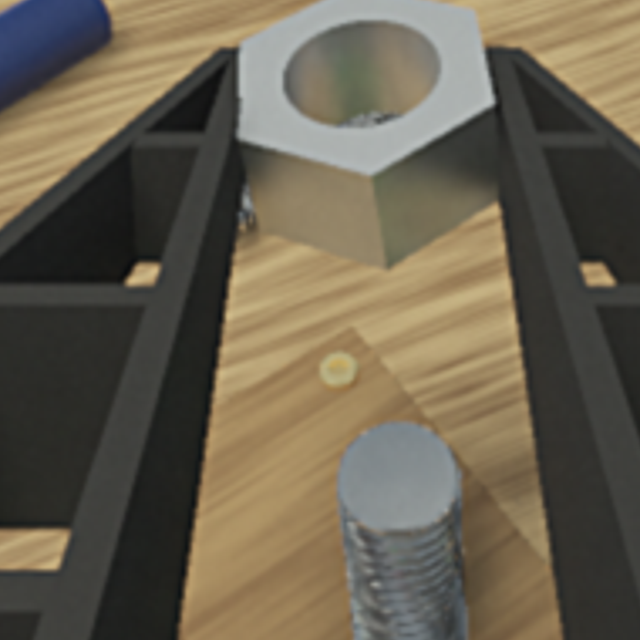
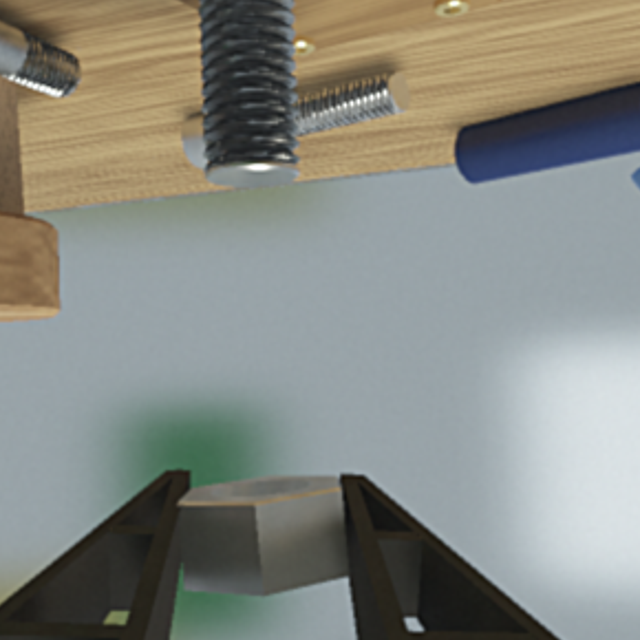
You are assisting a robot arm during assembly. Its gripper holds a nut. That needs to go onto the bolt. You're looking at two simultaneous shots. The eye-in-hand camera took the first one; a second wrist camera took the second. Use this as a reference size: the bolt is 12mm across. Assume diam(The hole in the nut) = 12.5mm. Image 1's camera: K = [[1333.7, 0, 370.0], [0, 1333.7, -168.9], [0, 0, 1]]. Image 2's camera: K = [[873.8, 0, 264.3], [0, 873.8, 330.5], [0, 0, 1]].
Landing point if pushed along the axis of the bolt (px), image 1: (398, 451)
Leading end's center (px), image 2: (261, 487)
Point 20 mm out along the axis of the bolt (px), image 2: (257, 343)
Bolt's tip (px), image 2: (252, 178)
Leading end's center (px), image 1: (377, 166)
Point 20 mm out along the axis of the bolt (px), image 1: (386, 332)
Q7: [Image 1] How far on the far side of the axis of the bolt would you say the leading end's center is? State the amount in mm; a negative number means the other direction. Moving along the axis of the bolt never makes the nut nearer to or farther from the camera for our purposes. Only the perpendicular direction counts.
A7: +2
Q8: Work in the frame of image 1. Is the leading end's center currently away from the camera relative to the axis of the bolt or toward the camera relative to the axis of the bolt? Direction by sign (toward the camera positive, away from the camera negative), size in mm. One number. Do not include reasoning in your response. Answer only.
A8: -2
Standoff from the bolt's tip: 38 mm
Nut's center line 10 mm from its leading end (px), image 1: (361, 73)
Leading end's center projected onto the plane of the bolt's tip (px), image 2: (251, 182)
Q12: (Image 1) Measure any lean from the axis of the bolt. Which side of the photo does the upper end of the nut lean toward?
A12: The left.
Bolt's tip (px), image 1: (397, 473)
